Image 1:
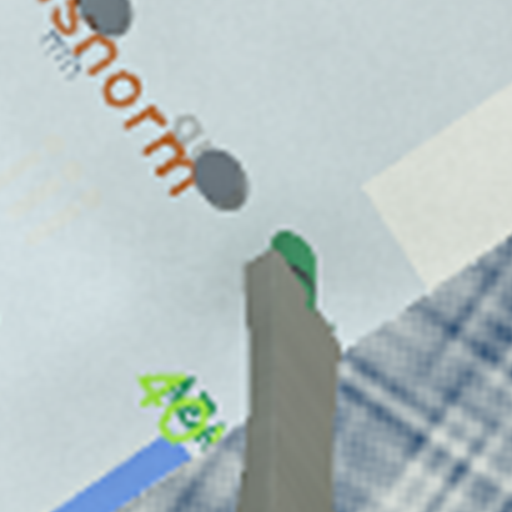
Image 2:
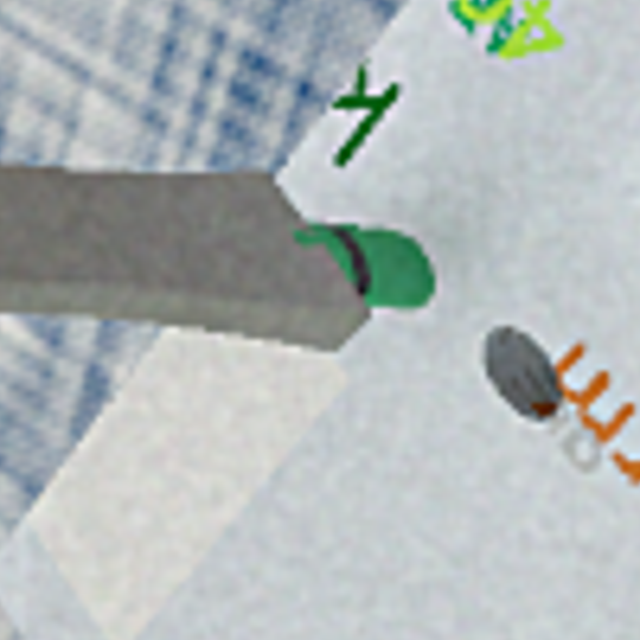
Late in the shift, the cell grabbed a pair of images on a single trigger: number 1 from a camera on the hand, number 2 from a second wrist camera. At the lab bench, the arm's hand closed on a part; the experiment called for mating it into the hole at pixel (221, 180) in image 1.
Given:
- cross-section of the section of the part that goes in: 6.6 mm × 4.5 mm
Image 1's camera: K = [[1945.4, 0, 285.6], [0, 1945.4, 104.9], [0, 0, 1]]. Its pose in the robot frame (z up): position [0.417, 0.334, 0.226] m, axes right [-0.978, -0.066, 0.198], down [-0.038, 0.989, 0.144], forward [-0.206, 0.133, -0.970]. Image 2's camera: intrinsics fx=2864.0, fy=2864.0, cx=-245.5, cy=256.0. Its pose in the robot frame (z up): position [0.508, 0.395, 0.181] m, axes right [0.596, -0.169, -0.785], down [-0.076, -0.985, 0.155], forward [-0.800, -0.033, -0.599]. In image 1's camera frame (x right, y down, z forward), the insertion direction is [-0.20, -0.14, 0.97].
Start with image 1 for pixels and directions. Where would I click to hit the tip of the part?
(293, 255)

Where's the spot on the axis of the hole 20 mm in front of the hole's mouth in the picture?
(254, 217)

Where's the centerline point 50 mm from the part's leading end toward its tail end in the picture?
(290, 482)

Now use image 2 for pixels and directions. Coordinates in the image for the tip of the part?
(402, 269)

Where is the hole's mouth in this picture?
(521, 373)

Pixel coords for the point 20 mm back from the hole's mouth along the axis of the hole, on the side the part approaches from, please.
(330, 428)

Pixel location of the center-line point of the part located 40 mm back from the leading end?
(71, 242)

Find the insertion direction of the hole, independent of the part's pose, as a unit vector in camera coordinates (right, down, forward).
[0.79, -0.15, 0.60]

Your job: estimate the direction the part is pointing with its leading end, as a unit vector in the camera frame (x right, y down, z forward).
[0.67, 0.05, 0.74]

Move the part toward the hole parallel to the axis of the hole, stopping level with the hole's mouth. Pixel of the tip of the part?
(409, 267)

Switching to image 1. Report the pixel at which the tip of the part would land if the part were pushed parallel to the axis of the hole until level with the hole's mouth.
(291, 254)

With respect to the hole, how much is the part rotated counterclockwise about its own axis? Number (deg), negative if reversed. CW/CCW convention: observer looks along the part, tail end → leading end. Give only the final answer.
-1

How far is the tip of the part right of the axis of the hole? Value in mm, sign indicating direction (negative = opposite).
7.8

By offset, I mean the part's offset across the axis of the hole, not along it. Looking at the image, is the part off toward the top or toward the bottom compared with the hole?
It's off toward the bottom of the image.

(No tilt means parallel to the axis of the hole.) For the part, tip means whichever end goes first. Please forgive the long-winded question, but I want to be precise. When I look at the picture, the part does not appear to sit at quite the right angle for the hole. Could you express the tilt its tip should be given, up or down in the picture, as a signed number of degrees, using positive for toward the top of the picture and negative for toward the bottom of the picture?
-10°

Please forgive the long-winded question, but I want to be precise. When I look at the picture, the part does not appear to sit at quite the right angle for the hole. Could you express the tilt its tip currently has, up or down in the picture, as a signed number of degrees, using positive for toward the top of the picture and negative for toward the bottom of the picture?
+10°

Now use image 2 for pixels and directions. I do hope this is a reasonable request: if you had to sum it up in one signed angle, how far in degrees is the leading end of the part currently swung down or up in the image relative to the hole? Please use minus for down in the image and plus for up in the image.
-9°

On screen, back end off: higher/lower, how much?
Higher, 9°
